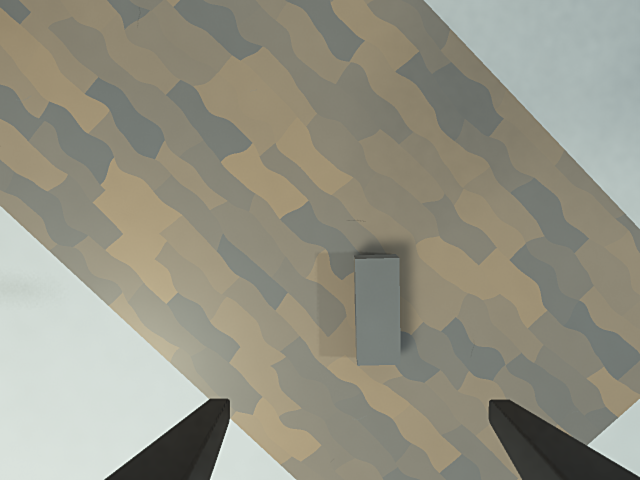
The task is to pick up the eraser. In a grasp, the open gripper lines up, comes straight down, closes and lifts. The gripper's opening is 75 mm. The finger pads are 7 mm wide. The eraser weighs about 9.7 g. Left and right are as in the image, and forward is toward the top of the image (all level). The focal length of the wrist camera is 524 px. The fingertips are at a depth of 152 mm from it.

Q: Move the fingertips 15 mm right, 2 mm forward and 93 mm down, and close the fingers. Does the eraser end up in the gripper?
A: No

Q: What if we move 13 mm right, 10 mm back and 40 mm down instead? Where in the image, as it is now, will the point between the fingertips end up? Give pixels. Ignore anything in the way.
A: [386, 385]

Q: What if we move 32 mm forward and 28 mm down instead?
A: [354, 282]

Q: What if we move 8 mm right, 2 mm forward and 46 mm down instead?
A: [372, 349]

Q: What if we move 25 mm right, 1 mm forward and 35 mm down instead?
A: [424, 362]
